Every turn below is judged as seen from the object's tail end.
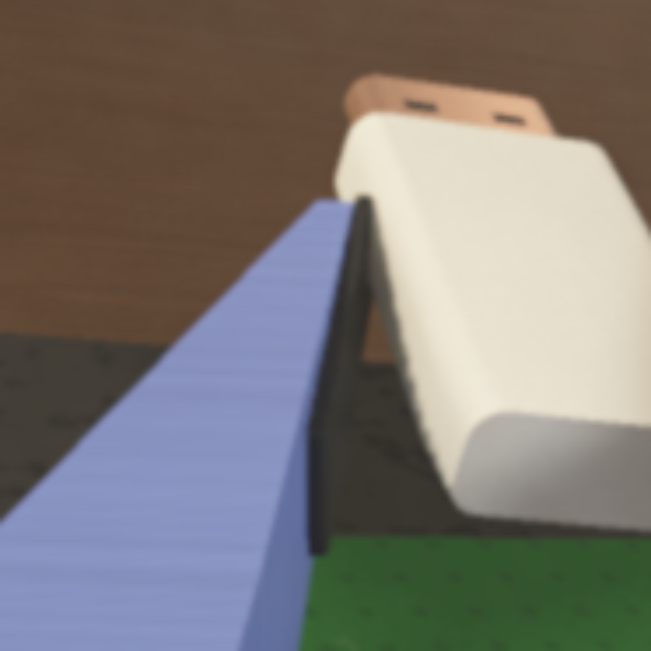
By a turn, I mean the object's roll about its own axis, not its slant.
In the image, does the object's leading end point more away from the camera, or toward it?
Away
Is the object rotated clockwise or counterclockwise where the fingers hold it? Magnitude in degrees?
15° clockwise
